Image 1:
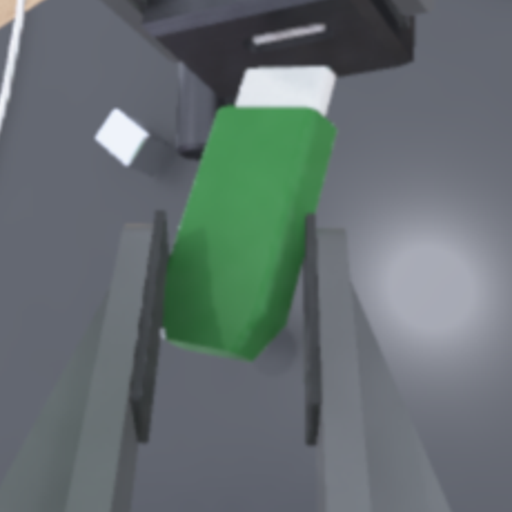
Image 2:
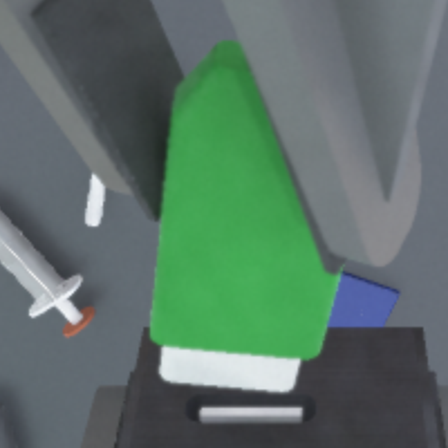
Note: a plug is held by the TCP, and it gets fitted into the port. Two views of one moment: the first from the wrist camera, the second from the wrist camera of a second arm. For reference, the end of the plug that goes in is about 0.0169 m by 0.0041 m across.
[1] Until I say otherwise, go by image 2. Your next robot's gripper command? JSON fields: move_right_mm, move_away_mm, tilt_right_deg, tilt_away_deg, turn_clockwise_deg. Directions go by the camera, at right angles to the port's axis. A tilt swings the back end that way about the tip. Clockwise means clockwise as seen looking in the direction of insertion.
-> {"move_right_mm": 2.7, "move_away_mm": 1.4, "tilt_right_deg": -10, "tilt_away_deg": 1, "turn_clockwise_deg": 2}

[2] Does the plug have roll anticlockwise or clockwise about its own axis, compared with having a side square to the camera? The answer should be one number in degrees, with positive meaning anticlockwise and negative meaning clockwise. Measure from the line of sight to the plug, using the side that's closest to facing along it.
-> 6

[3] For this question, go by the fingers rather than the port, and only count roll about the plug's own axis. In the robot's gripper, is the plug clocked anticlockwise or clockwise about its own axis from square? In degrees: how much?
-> anticlockwise, 33°
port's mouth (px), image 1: (287, 38)
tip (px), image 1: (290, 73)
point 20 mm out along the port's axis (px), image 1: (274, 142)
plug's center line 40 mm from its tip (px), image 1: (219, 311)
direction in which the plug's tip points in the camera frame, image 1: [0.27, -0.85, 0.45]
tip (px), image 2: (227, 375)
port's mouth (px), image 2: (251, 407)
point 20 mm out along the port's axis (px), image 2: (244, 299)
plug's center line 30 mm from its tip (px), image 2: (262, 189)
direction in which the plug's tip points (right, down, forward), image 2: [-0.18, 0.79, 0.59]
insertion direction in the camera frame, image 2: [0.00, 0.80, 0.60]
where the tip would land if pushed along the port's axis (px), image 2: (231, 418)
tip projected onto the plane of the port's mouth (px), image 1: (295, 31)

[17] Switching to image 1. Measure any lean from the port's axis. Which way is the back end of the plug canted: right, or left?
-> It's canted left.

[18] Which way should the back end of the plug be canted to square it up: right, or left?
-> It should be canted right.

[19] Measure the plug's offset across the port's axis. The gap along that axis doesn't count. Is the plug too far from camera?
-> No
